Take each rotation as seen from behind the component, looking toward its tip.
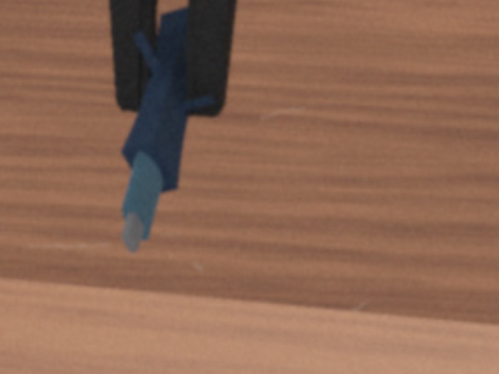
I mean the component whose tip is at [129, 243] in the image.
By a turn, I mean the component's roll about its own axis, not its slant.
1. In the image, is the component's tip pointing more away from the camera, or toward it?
toward

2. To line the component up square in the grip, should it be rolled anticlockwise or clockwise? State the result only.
anticlockwise
